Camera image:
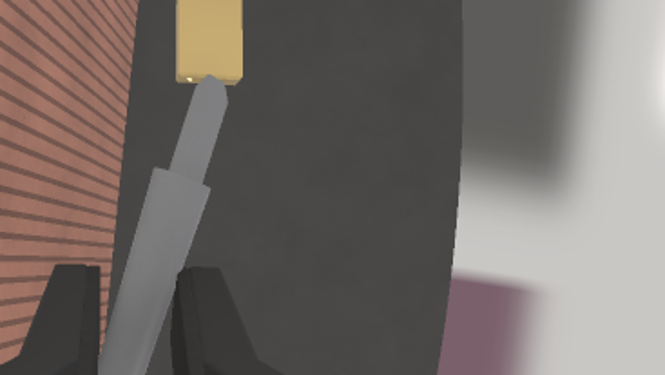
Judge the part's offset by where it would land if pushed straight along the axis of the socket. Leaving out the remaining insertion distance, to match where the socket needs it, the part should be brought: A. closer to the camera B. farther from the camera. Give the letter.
B
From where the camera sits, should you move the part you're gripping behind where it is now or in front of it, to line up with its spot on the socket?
Behind
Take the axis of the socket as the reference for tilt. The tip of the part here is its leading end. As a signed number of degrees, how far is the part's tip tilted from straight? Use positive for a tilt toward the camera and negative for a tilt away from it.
-3°
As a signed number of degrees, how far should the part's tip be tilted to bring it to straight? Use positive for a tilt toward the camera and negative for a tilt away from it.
+3°
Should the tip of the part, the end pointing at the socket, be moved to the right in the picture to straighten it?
No
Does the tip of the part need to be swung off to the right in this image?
No.
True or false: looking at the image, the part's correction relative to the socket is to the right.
False
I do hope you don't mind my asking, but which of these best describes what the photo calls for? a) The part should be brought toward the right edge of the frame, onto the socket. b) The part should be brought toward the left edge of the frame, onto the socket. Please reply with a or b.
b
